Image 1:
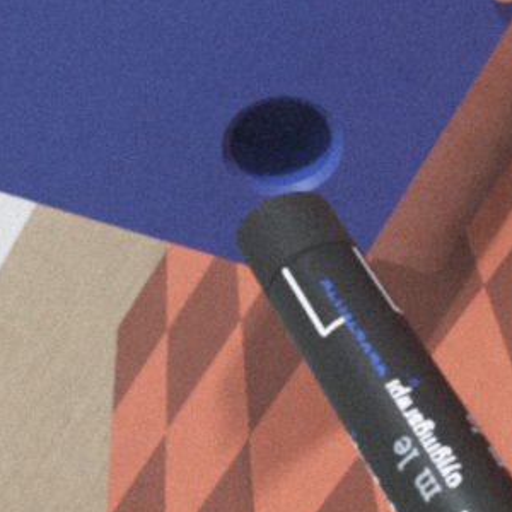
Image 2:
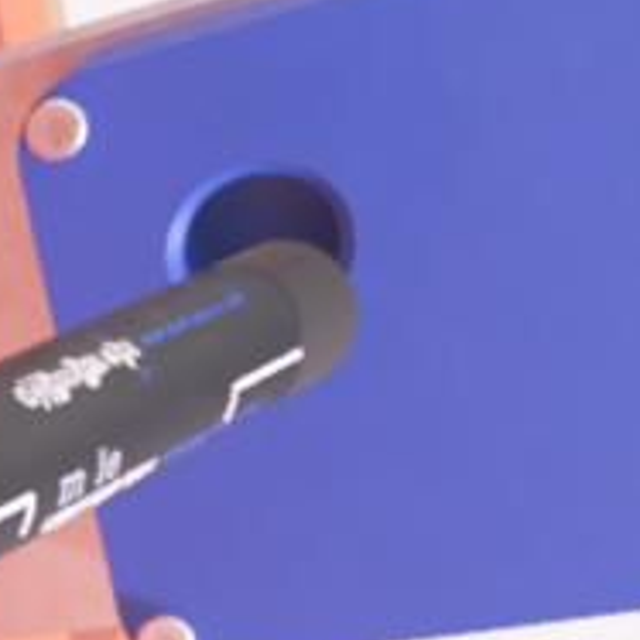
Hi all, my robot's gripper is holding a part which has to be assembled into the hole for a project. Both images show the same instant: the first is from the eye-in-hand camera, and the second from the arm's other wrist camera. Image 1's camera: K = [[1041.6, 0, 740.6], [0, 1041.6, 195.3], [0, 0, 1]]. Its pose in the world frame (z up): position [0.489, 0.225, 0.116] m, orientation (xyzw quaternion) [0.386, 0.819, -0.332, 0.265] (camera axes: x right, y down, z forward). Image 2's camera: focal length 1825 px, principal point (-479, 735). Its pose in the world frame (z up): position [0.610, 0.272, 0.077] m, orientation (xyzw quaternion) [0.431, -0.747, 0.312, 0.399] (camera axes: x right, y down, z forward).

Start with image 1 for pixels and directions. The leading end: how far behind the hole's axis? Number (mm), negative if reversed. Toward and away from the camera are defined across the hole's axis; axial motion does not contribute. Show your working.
Image 1: leading end at (282, 223), hole at (284, 147)
Image 2: leading end at (287, 312), hole at (258, 251)
Let g be the gap along the axis, d the offset away from image 1's camera, and s the offset to the right in image 1
s ≈ -3.3 mm
In image 1 it looks 11.6 mm out along the axis: 0.46 g + 0.89 d + 0.02 s = 11.6
In image 2 it looks 4.5 mm across the axis (right is positive): -0.91 d - 0.42 s = 4.5
Solving: g = 32.0 mm, d = -3.4 mm
Answer: -3.4
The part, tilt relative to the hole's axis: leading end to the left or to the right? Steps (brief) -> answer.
Leading end at (282, 223)
50 mm back along its center line: (433, 462)
If it were straight, that would be at (333, 427)
The difference has a component of 90.1 px to the right
At about 8.29 px/mm, that's 90.1 / 8.29 = 10.9 mm
Its rear end leans asin(10.9 / 50) = 13° that way, so its leading end points to the left
Answer: left
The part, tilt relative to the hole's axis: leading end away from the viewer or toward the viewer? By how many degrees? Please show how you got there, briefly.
Leading end at (282, 223)
50 mm back along its center line: (433, 462)
If it were straight, that would be at (333, 427)
The difference has a component of 82.8 px away from the viewer
At about 5.67 px/mm, that's 82.8 / 5.67 = 14.6 mm
Its rear end leans asin(14.6 / 50) = 17° that way, so its leading end points toward the viewer
Answer: 17° toward
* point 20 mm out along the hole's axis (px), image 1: (299, 199)
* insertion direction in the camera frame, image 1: [-0.46, -0.48, 0.75]
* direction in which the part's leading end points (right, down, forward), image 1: [-0.62, -0.64, 0.46]
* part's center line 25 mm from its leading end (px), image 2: (169, 371)
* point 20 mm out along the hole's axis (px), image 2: (246, 291)
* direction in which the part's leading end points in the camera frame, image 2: [0.70, -0.37, 0.61]
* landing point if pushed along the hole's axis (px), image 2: (302, 245)
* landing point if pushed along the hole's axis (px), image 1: (260, 135)
